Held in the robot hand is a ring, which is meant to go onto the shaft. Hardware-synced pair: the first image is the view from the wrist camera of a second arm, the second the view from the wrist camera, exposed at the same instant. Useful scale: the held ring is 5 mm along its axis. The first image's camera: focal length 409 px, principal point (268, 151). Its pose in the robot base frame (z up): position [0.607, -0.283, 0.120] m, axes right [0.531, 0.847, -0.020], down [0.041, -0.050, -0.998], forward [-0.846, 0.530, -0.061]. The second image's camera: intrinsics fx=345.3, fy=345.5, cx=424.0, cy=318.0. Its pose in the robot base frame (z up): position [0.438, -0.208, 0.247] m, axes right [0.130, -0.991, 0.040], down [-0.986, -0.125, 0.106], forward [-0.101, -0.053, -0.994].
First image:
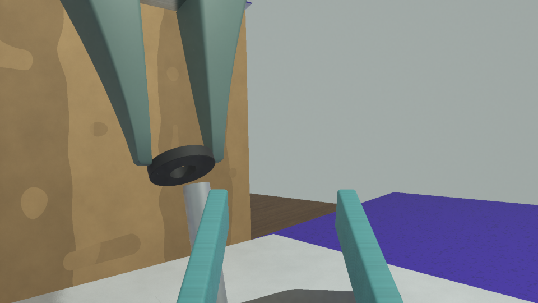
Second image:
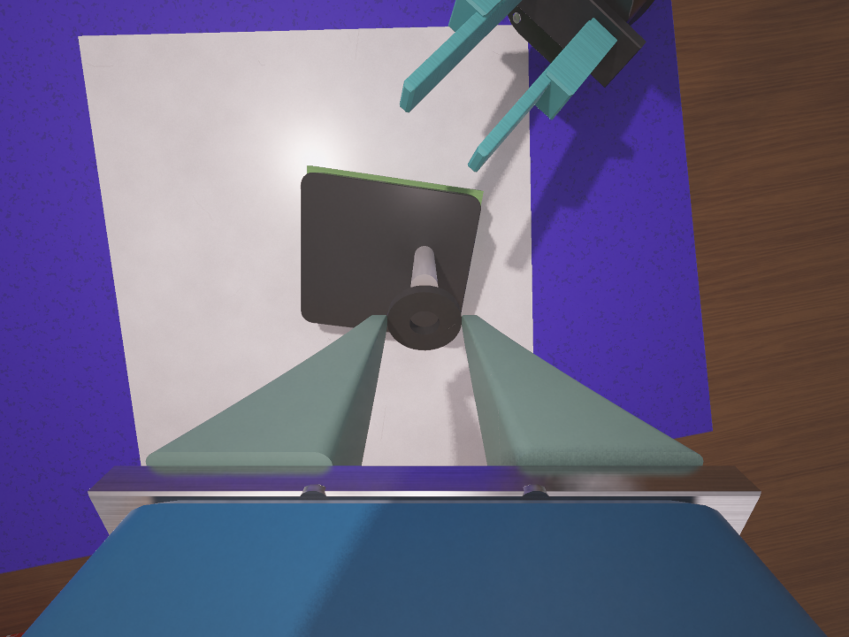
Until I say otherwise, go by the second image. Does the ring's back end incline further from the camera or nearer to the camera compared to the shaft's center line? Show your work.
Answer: If it were straight, the ring would be seen about 22° from end-on
It's seen about 37° from end-on
Its back end leans 37 - 22 = 15° further from the camera, so its leading end points nearer to the camera
Answer: Further
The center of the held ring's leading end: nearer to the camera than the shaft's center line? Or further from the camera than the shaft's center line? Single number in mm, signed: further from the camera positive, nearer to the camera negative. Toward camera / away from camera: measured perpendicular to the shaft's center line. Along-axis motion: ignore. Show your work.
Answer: The second image: leading end at (424, 315), shaft at (424, 287)
The first image: leading end at (183, 171), shaft at (196, 184)
Let g be the gap along the axis, d the offset away from the second image's camera, and s the offset to the right in the second image
s ≈ 0.0 mm
In the second image it looks 11.9 mm out along the axis: 0.31 g + 0.95 d = 11.9
In the first image it looks 7.0 mm out along the axis: 0.99 g - 0.12 d + 0.07 s = 7.0
Solving: g = 8.3 mm, d = 9.8 mm
Answer: 9.8
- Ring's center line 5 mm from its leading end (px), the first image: (180, 162)
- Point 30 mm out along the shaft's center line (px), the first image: (186, 120)
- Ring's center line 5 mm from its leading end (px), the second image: (424, 322)
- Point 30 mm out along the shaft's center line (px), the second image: (424, 313)
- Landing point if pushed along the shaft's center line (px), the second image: (424, 308)
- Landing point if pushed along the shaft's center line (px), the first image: (185, 189)
